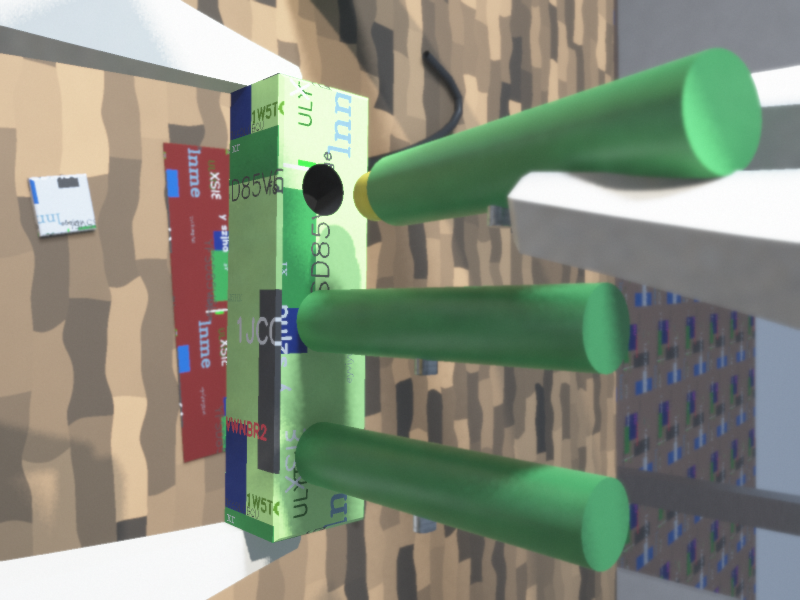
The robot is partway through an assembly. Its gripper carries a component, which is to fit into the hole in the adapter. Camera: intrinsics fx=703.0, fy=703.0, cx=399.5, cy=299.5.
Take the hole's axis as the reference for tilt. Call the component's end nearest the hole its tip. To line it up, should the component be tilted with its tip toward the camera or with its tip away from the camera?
Tilt it 13° with its tip toward the camera.
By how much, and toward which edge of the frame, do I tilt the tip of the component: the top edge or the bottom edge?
2° toward the top edge
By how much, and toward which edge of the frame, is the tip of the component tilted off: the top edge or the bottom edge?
2° toward the bottom edge
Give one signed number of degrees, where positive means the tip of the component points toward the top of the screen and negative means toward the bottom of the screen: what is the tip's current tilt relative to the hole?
-2
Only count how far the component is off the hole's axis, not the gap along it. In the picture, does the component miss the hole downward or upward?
It misses downward in the picture.
